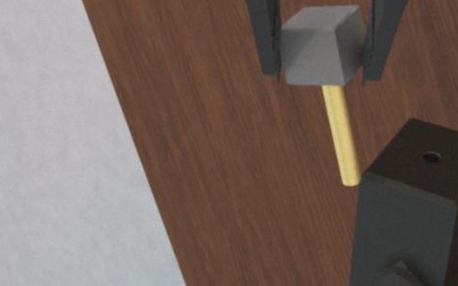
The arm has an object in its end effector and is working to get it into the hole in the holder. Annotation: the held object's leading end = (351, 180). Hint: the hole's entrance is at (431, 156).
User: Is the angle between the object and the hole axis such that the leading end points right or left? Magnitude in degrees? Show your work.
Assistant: Leading end at (351, 180)
30 mm back along its center line: (332, 85)
If it were straight, that would be at (361, 84)
The difference has a component of 28.5 px left
At about 3.79 px/mm, that's 28.5 / 3.79 = 7.5 mm
Its rear end leans asin(7.5 / 30) = 14° that way, so its leading end points right
Final answer: right, 14 deg
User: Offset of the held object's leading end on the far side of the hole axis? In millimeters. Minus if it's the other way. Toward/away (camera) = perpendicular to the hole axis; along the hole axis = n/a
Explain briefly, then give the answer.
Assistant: Leading end at (351, 180), hole at (431, 156)
Gap along the axis ≈ 3.1 mm
Pushed straight in, it lands at (351, 189)
Its miss has a component of 44.2 px to the near side
Scale that way ≈ 1.87 px/mm
Offset = 44.2 / 1.87 = 23.6 mm
Final answer: -23.6
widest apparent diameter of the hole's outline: 18 px
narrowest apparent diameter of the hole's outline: 9 px
